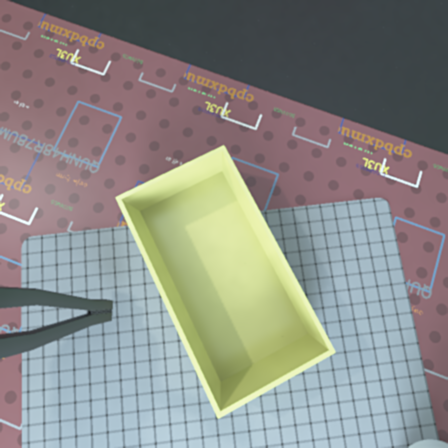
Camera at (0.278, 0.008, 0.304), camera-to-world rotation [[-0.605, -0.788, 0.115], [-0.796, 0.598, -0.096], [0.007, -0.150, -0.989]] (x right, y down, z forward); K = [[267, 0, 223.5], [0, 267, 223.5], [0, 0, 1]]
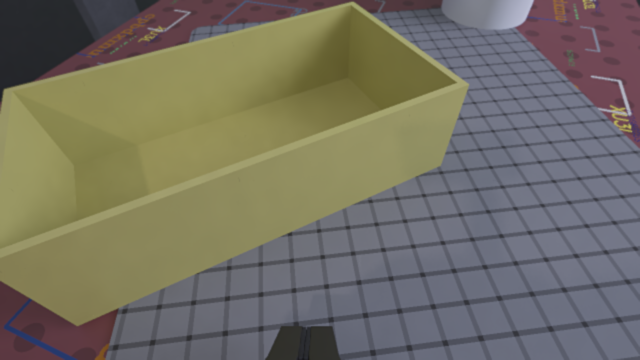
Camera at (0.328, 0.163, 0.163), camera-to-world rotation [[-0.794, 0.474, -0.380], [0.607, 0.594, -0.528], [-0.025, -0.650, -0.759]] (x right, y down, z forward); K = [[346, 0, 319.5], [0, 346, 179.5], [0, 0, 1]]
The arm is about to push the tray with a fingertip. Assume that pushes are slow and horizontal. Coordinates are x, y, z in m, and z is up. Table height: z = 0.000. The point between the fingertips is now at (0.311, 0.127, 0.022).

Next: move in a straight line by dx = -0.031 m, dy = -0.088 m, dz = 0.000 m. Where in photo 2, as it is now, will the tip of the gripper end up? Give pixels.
(258, 171)

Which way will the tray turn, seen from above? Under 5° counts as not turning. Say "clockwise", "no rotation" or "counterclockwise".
no rotation
